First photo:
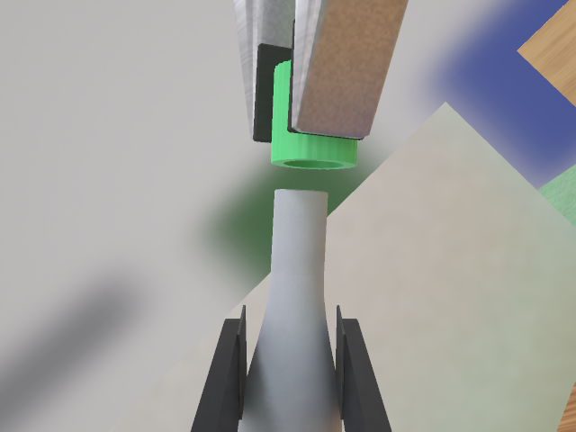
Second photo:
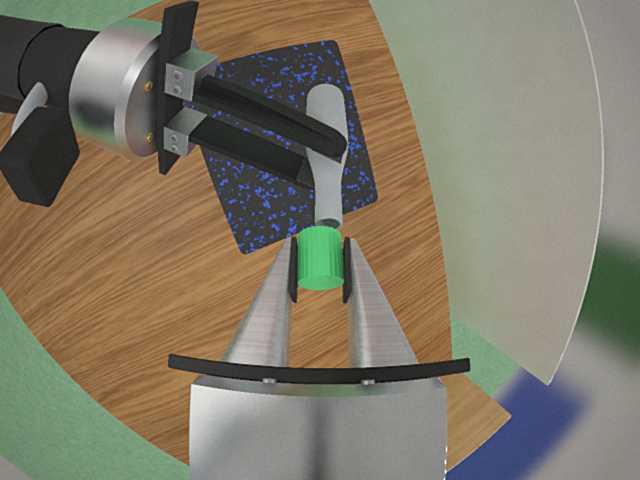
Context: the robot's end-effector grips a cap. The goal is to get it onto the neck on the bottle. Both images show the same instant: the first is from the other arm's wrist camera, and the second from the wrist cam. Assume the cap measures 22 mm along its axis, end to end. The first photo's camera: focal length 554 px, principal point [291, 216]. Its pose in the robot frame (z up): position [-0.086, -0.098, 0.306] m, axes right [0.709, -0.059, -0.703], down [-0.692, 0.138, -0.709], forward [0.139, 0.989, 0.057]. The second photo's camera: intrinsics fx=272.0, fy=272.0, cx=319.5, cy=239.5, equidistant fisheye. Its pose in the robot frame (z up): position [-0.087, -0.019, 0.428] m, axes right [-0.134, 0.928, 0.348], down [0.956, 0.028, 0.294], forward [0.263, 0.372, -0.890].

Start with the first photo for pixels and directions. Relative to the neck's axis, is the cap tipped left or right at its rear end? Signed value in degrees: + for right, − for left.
-1
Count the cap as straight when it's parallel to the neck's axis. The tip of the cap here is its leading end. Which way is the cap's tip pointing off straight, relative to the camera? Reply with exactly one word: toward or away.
toward
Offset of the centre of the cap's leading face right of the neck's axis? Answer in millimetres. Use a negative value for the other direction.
3
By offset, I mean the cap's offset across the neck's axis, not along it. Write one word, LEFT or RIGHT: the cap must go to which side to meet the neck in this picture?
LEFT
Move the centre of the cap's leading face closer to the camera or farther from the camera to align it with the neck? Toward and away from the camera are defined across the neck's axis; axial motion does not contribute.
Farther
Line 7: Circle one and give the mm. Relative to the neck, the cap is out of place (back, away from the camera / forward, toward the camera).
Forward, toward the camera, 4 mm
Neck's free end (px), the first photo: [301, 190]
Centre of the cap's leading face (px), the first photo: [313, 164]
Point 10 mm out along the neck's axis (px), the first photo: [303, 148]
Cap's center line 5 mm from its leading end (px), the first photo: [314, 143]
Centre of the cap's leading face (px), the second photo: [319, 237]
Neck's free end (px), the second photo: [328, 224]
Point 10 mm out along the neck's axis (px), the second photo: [329, 244]
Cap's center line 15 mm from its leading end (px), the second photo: [320, 268]
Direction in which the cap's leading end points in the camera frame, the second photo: [-0.03, -0.89, 0.46]
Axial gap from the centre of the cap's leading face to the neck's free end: 6 mm
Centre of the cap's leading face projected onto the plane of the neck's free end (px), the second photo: [319, 225]
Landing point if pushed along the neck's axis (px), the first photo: [312, 190]
